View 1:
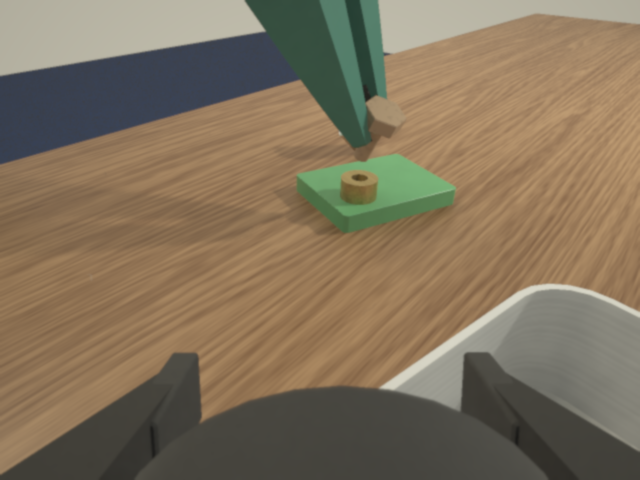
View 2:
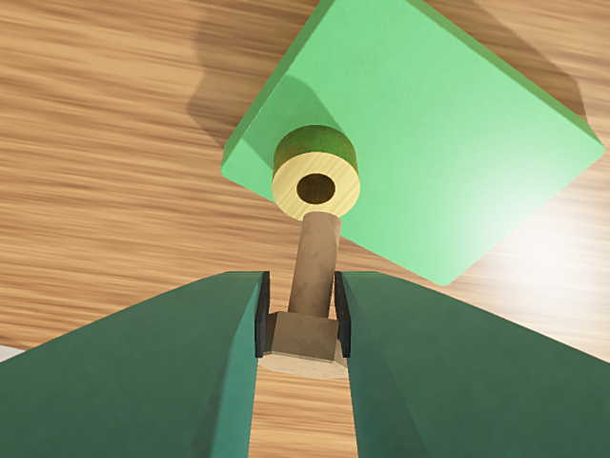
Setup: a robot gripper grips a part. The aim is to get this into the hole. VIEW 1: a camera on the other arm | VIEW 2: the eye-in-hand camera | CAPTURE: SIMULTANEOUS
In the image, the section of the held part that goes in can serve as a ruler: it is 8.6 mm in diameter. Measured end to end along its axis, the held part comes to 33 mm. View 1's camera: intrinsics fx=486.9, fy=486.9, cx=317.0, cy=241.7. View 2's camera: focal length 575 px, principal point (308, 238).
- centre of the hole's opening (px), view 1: (359, 177)
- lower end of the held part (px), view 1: (360, 156)
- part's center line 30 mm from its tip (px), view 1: (383, 114)
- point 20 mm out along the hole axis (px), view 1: (362, 143)
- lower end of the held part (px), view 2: (322, 220)
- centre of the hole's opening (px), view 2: (315, 189)
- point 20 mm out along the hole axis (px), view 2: (317, 246)
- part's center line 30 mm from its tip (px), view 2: (302, 353)
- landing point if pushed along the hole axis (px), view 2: (320, 186)
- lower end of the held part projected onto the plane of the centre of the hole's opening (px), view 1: (359, 176)
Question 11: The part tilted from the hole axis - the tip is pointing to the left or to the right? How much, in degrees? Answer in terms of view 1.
left, 20°
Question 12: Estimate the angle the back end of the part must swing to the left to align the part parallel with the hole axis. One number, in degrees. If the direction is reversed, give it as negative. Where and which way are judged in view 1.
20
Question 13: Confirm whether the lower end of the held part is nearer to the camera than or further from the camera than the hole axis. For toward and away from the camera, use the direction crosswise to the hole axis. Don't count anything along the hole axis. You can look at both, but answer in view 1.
further
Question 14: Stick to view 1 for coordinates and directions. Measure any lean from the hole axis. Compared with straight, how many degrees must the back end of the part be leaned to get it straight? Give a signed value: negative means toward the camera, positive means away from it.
+19°
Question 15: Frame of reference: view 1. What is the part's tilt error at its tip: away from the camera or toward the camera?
The tip is off by 19° away from the camera.
